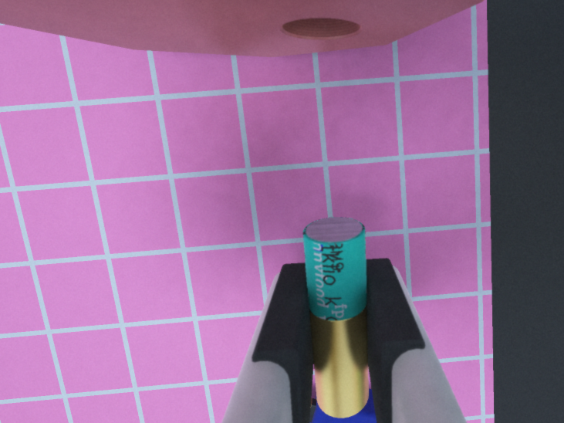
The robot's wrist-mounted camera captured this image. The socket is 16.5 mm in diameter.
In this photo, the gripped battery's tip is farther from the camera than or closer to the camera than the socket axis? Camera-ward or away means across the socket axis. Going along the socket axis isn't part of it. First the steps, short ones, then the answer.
Leading end at (334, 228), socket at (321, 30)
Gap along the axis ≈ 43.4 mm
Pushed straight in, it lands at (326, 27)
Its miss has a component of 2.3 px closer to the camera
Scale that way ≈ 1.27 px/mm
Offset = 2.3 / 1.27 = 1.8 mm
Final answer: Closer

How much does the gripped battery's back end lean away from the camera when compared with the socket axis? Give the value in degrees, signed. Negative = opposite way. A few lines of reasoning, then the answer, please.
If it were straight, the gripped battery would be seen about 107° from end-on
It's seen about 116° from end-on
Its back end leans 116 - 107 = 9° farther from the camera, so its leading end points closer to the camera
Final answer: 9
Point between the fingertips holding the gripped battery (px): (338, 305)
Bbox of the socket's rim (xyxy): [282, 18, 359, 39]
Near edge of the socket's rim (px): (321, 18)
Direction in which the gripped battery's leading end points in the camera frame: [-0.02, -0.95, -0.31]
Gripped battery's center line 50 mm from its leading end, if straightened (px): (341, 419)
